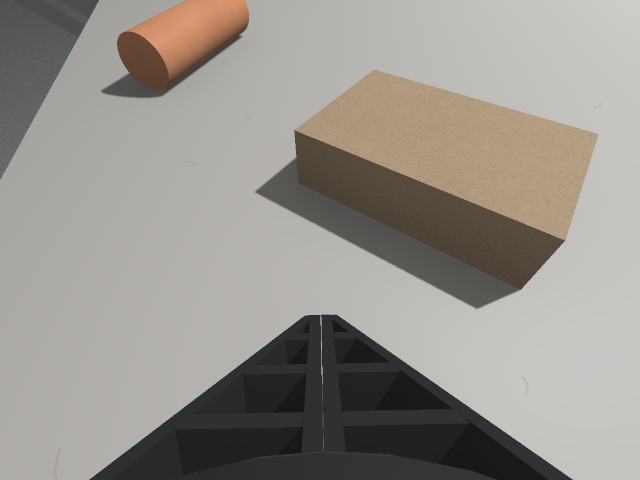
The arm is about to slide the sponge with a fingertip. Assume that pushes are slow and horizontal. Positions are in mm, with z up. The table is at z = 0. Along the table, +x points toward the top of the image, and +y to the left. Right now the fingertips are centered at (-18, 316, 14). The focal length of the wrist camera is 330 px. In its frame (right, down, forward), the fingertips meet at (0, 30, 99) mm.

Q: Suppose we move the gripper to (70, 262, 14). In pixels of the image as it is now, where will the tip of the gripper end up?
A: (435, 155)

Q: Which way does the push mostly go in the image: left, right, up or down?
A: up

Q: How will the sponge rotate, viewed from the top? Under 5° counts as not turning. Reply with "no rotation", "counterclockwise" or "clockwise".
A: no rotation
